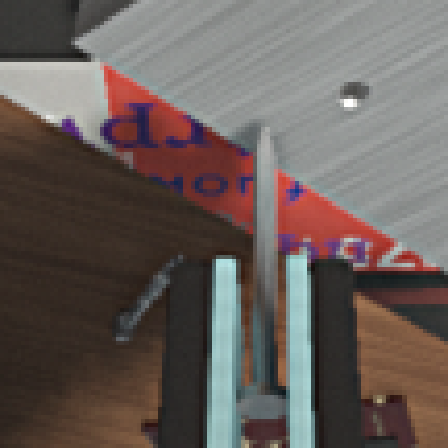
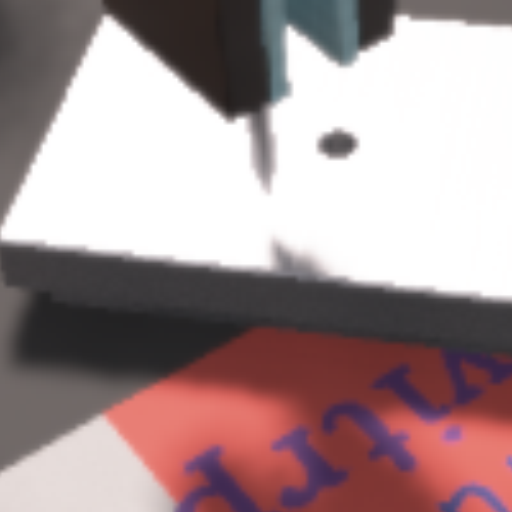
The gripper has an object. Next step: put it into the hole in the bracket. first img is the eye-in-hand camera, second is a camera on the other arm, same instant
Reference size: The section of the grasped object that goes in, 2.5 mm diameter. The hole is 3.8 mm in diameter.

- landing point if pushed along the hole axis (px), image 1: (265, 112)
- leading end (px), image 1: (264, 128)
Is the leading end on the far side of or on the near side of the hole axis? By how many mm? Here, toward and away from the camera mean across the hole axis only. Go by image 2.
near side, 8.5 mm
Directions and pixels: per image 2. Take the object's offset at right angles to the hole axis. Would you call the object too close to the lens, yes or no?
Yes
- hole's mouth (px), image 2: (337, 143)
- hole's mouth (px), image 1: (353, 93)
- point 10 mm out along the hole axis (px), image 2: (332, 65)
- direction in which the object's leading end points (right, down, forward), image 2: [0.01, 0.78, 0.63]
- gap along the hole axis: 2.1 mm
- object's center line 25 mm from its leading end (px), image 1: (264, 356)
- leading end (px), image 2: (267, 195)
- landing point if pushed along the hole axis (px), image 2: (268, 211)
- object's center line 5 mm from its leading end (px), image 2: (263, 156)
